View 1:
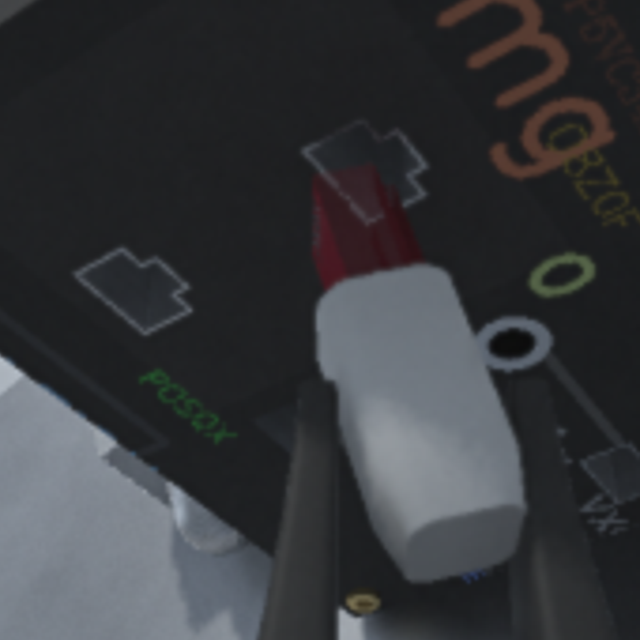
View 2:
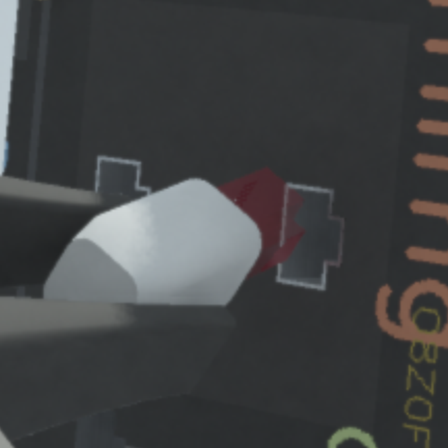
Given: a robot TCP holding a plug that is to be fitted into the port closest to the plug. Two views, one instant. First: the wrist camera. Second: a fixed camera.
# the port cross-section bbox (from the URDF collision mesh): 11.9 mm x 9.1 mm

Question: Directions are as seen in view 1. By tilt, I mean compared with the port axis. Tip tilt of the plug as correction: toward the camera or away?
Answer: As correction, the tip should be tilted 3.3° away from the camera.

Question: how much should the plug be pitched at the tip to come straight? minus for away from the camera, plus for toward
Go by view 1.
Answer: -3.3°

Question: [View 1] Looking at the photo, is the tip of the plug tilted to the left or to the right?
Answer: To the left.

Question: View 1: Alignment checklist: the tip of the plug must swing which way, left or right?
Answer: right

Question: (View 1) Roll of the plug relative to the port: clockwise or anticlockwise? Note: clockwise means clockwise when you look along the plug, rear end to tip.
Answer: clockwise

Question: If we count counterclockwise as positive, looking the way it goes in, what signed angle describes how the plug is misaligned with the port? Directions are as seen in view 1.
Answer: -34.1°

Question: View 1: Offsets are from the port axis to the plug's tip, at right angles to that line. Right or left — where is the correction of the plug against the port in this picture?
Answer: Right

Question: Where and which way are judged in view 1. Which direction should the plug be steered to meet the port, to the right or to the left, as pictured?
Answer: It should be steered to the right.

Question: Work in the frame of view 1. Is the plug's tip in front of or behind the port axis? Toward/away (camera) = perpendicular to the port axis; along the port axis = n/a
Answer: in front

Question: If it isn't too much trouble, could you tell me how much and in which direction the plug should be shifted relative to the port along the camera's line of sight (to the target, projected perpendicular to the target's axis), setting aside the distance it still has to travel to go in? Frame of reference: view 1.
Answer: 1.0 mm away from the camera
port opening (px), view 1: (365, 172)
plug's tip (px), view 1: (342, 208)
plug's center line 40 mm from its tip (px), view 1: (457, 526)
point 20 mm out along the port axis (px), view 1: (367, 309)
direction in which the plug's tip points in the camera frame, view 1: [-0.26, -0.82, 0.51]
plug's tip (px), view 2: (265, 217)
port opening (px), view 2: (305, 236)
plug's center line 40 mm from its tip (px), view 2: (98, 290)
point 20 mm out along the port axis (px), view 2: (205, 237)
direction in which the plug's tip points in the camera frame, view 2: [0.52, -0.14, 0.84]
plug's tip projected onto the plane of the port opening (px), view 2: (297, 217)
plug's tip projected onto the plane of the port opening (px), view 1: (341, 165)

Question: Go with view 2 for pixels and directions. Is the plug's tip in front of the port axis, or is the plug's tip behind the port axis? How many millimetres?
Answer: behind, 1.2 mm

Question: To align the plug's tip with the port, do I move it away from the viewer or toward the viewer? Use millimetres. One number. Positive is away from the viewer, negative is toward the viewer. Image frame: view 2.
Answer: -1.2
